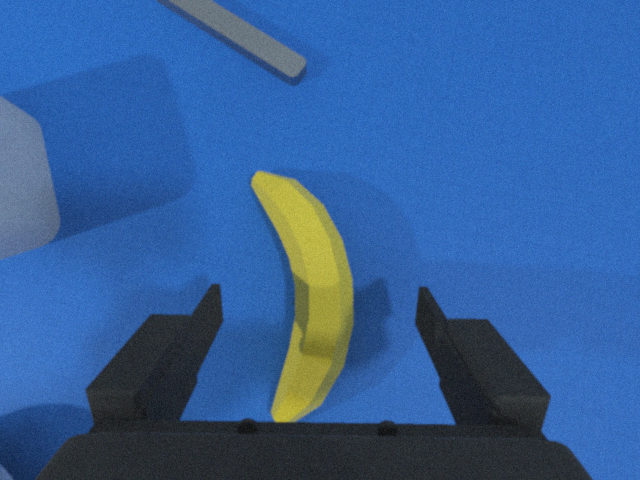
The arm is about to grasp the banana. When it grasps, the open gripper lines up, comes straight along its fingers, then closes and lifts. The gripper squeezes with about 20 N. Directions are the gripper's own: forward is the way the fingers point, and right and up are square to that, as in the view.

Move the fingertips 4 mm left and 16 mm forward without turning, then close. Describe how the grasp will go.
It's held firmly, and lifts cleanly.
